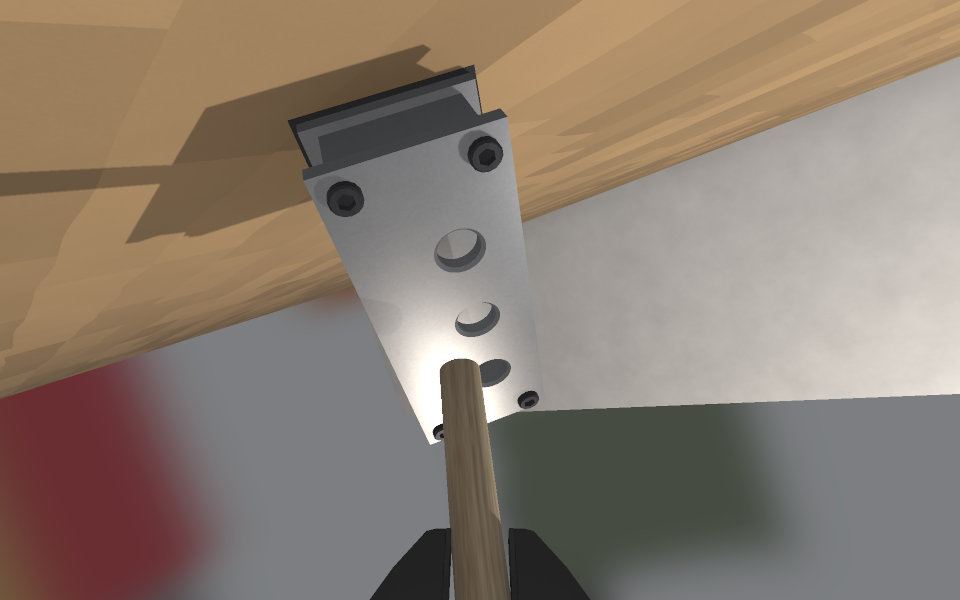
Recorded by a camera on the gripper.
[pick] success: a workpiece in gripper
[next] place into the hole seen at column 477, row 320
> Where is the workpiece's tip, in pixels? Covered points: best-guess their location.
x=459, y=370
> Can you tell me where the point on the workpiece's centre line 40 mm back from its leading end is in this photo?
x=478, y=554
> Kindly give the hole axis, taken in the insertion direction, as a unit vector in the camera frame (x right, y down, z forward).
[-0.30, -0.65, 0.70]
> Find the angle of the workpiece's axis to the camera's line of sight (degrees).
54 degrees
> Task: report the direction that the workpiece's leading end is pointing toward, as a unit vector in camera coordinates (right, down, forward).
[-0.11, -0.71, 0.69]
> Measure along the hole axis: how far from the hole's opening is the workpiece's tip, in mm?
12.0 mm
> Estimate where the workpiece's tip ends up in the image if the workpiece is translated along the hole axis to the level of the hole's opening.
x=446, y=334
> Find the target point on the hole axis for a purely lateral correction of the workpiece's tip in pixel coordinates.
x=493, y=355
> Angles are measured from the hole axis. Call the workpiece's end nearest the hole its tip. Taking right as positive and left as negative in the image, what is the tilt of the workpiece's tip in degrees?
12°
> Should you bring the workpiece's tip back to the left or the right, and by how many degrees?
The left, 12°
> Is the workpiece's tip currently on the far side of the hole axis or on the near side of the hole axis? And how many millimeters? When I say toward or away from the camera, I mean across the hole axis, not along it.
far side, 0.5 mm
